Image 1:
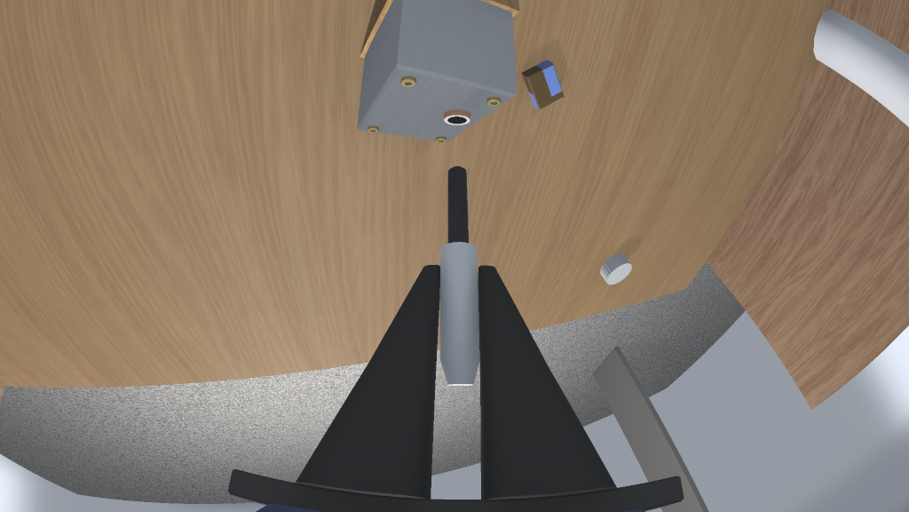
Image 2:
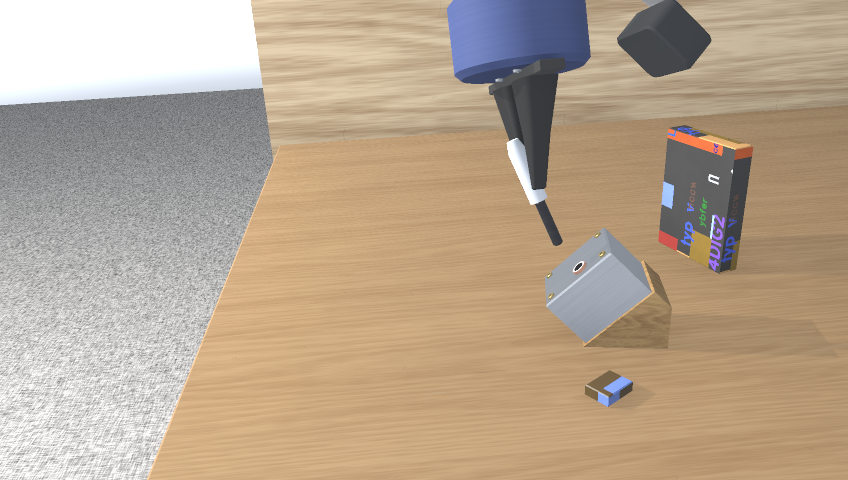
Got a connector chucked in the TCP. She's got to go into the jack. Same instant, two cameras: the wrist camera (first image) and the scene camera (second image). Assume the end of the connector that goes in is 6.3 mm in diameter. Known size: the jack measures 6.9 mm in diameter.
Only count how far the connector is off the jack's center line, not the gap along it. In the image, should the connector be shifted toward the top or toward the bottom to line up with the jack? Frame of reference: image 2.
Toward the bottom
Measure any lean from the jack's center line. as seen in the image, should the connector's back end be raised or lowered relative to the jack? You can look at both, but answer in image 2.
it should be lowered.
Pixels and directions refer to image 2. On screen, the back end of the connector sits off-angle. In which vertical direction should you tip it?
Down
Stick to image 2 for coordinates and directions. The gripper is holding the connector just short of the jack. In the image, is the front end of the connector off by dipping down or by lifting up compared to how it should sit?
down
